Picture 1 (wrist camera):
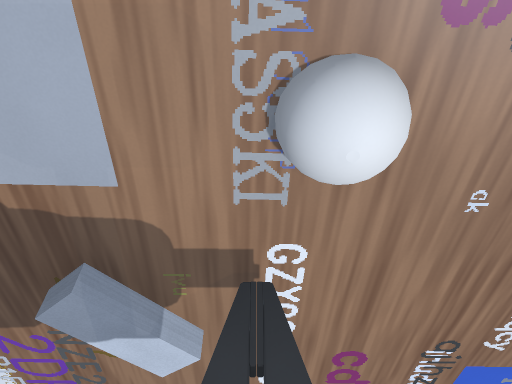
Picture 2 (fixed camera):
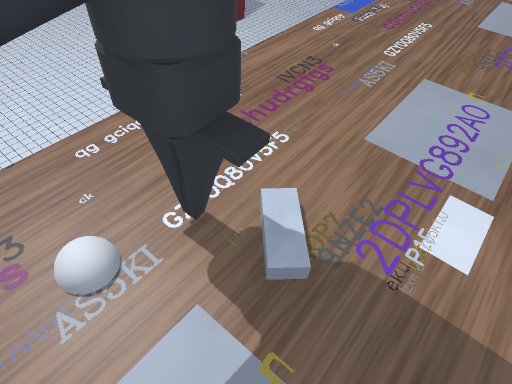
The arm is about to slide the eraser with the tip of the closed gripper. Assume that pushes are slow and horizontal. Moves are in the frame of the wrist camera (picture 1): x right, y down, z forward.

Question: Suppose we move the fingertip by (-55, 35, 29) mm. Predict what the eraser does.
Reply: It slides, and turns clockwise by about 55° (seen from above).

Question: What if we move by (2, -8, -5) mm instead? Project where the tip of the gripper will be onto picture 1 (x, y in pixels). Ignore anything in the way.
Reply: (263, 268)
